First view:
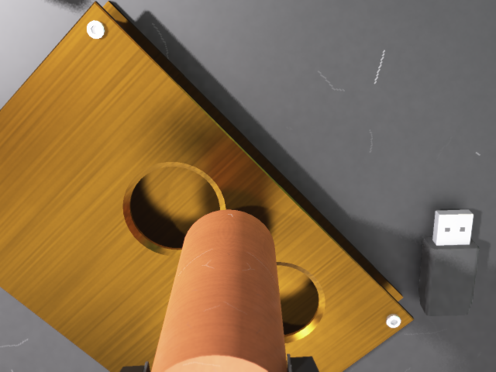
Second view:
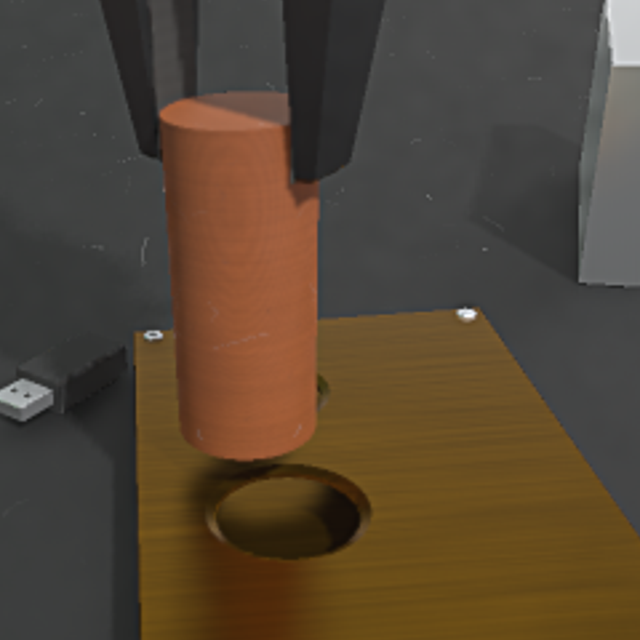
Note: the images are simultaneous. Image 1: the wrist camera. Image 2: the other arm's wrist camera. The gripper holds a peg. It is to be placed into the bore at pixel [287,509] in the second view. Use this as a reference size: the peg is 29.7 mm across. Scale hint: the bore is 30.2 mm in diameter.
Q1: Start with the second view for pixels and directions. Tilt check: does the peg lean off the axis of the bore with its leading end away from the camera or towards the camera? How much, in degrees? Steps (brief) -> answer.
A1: Leading end at (247, 423)
50 mm back along its center line: (241, 201)
If it were straight, that would be at (241, 202)
The difference has a component of 1.5 px away from the camera
At about 1.73 px/mm, that's 1.5 / 1.73 = 0.9 mm
Its rear end leans asin(0.9 / 50) = 1° that way, so its leading end points towards the camera
=> Towards, 1°
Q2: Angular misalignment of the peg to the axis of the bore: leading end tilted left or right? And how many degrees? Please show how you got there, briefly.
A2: Leading end at (247, 423)
50 mm back along its center line: (241, 201)
If it were straight, that would be at (241, 202)
The difference has a component of 0.2 px left
At about 5.16 px/mm, that's 0.2 / 5.16 = 0.0 mm
Its rear end leans asin(0.0 / 50) = 0° that way
=> 0°
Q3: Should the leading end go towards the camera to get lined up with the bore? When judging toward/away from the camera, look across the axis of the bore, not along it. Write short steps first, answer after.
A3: The second view: leading end at (247, 423), bore at (287, 509)
The first view: leading end at (229, 251), bore at (174, 210)
Let g be the gap along the axis, d the offset away from the second view's camera, and s the offset to the right in the second view
s ≈ -8.3 mm
In the second view it looks 18.6 mm out along the axis: 0.81 g + 0.58 d + 0.01 s = 18.6
In the first view it looks 20.9 mm across the axis (right is positive): 0.86 d - 0.51 s = 20.9
Solving: g = 9.2 mm, d = 19.4 mm
=> Yes
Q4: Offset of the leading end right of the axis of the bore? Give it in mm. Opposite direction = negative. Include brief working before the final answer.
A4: Leading end at (247, 423), bore at (287, 509)
Gap along the axis ≈ 9.1 mm
Pushed straight in, it lands at (248, 458)
Its miss has a component of 38.7 px left
Scale that way ≈ 4.67 px/mm
Offset = 38.7 / 4.67 = 8.3 mm
=> -8.3
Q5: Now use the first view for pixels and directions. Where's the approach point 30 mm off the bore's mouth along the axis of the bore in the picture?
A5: (158, 253)
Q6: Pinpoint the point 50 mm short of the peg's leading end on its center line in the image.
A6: (221, 356)
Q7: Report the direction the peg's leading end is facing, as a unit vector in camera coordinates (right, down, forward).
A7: [0.00, -0.36, 0.93]
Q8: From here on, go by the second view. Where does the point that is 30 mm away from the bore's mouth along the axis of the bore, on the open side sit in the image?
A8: (287, 381)
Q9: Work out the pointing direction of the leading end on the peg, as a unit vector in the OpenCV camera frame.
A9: [0.05, 0.86, 0.50]
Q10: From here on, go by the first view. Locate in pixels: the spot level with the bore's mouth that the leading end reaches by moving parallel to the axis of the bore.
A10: (230, 239)
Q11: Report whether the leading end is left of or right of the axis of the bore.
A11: Right
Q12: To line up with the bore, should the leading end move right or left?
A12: Left
